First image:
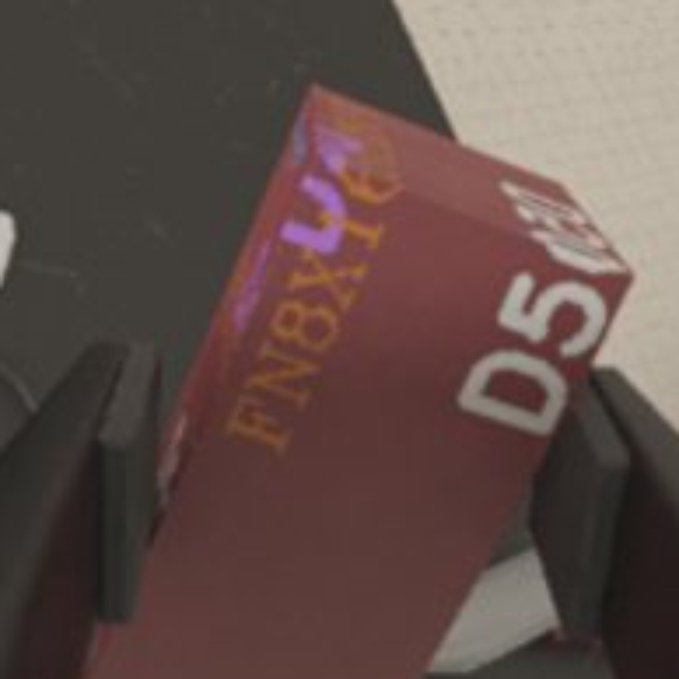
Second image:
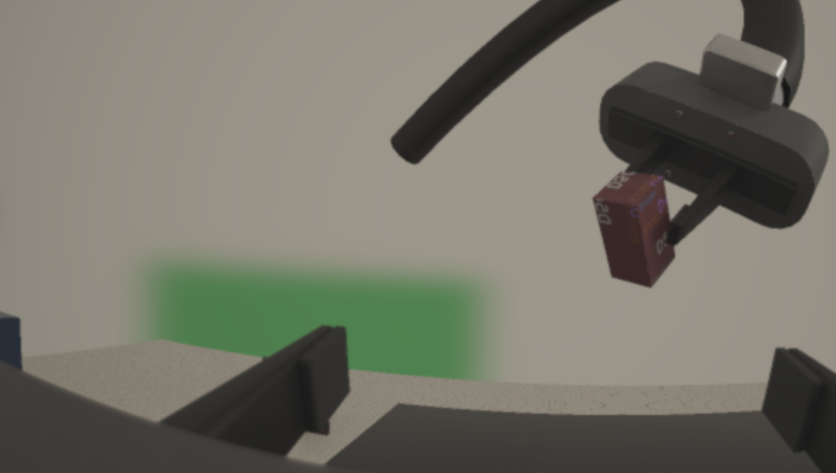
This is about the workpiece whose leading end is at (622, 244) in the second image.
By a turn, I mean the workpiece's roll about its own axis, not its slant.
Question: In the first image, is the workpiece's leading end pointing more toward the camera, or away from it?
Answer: Away
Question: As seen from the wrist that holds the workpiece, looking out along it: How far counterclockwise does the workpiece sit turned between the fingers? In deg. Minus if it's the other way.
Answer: -18.7
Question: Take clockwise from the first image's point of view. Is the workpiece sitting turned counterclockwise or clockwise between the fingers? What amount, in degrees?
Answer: Clockwise, 18.7°
